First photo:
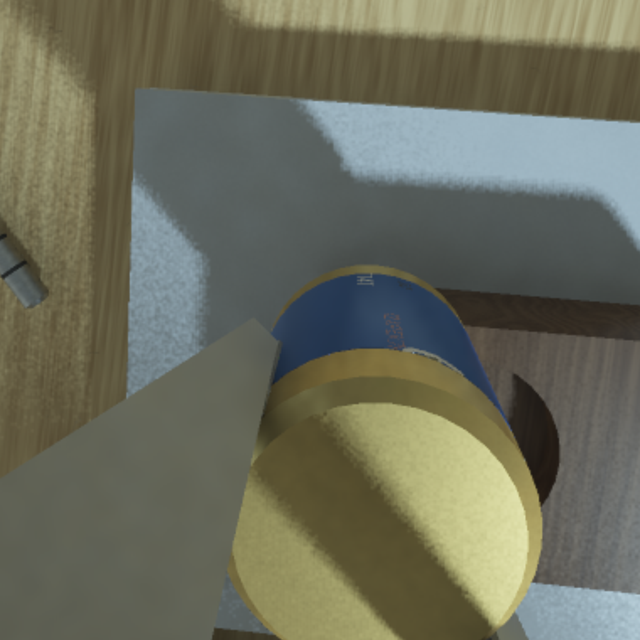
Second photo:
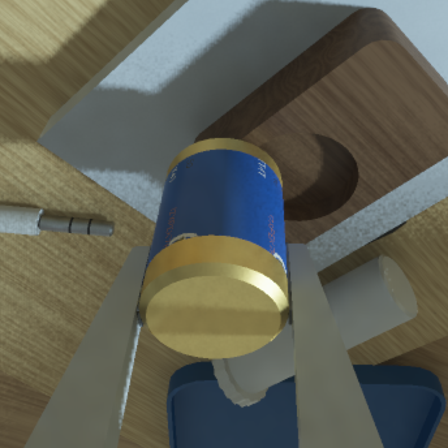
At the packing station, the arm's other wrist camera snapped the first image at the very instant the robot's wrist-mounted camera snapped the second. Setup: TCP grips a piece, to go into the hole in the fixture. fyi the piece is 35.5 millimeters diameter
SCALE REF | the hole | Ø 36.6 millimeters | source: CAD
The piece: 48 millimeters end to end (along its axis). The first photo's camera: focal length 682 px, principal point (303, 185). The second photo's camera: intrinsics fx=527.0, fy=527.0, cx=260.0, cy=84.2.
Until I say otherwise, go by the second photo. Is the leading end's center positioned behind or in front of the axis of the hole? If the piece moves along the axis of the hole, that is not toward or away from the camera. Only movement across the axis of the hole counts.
In front
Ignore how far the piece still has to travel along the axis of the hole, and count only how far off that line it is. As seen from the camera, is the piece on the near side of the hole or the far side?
near
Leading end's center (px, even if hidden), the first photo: (367, 359)
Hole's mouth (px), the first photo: (455, 453)
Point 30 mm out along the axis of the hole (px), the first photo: (488, 572)
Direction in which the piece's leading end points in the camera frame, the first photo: [0.07, -0.15, 0.99]
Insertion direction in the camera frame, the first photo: [0.07, -0.15, 0.99]
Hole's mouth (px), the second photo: (299, 179)
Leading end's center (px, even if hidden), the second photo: (224, 179)
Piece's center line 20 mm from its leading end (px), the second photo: (220, 227)
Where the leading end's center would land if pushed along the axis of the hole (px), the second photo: (224, 178)
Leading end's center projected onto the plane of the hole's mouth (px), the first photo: (367, 359)
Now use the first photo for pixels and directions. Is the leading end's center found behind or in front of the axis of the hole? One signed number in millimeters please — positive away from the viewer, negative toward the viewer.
-20
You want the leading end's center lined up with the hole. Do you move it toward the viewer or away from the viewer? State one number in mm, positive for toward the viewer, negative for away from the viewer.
-20
